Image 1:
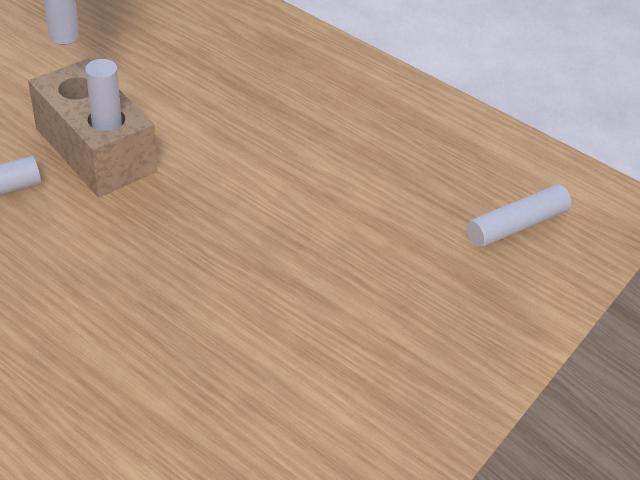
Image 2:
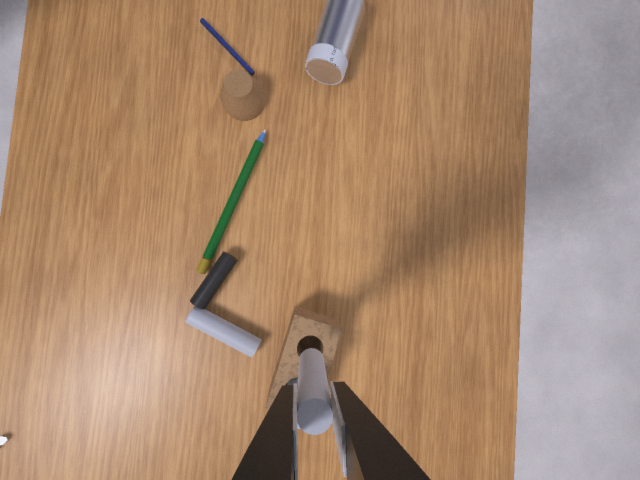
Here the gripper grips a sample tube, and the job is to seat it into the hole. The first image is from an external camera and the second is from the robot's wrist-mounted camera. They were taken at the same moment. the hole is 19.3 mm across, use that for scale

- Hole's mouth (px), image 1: (76, 88)
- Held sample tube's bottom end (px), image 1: (64, 36)
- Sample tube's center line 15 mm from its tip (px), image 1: (61, 12)
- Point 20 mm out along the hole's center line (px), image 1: (72, 57)
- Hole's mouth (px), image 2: (310, 348)
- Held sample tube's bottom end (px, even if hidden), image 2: (311, 360)
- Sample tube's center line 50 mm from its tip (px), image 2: (314, 405)
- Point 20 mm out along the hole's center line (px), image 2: (311, 358)
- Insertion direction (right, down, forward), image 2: [-0.07, 0.05, 1.00]
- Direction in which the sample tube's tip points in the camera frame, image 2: [-0.04, 0.01, 1.00]
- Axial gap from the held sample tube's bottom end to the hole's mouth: 31.9 mm
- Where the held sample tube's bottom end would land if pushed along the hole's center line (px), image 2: (309, 343)
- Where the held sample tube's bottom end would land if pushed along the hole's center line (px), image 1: (70, 86)
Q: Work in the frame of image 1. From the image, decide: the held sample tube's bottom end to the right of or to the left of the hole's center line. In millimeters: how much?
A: Left, 3.0 mm
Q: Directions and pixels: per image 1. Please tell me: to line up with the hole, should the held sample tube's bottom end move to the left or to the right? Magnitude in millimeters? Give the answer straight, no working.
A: Right, 3.0 mm
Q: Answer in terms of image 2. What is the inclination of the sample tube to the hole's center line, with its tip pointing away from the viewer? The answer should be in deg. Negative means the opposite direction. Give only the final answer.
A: -2
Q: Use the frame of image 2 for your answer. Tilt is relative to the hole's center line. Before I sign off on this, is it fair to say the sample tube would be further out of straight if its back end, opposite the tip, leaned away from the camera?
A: Yes
